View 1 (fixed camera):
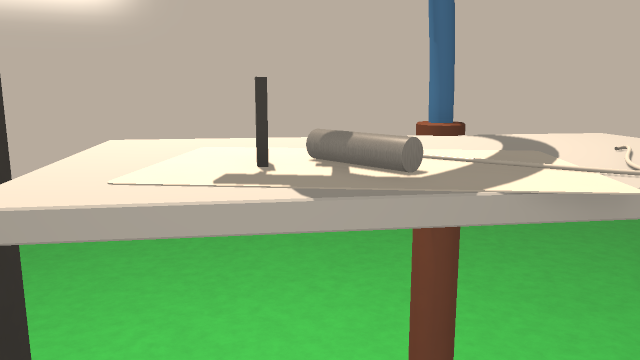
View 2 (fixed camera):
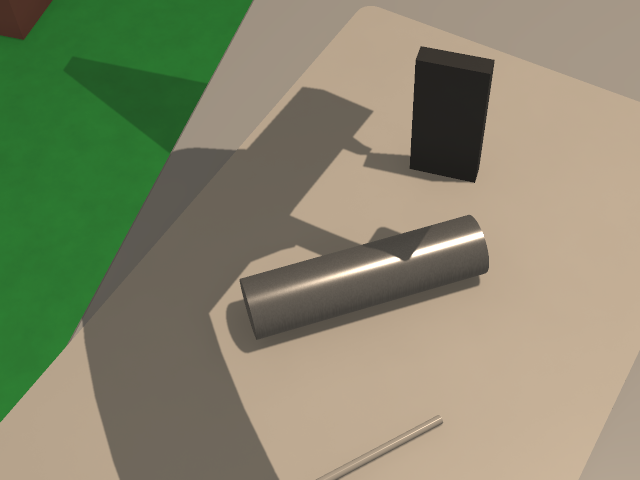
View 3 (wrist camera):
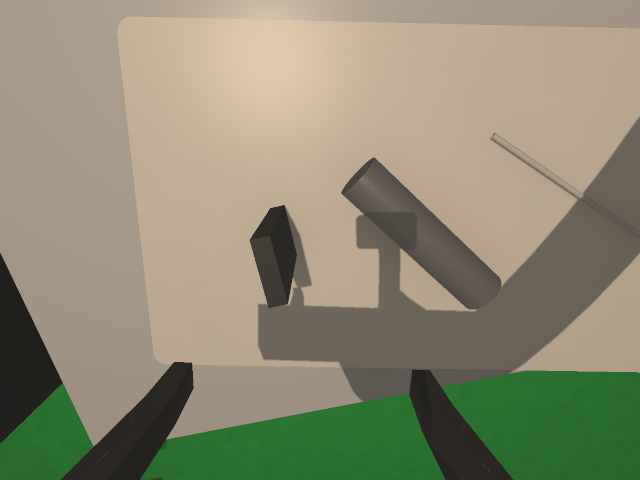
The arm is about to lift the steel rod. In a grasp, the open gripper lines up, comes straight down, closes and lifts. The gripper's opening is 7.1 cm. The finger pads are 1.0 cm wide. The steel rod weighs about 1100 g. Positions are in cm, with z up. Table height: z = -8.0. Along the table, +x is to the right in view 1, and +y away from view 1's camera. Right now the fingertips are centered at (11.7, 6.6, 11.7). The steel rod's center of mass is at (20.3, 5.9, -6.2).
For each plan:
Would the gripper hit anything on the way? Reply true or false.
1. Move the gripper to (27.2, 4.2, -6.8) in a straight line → true
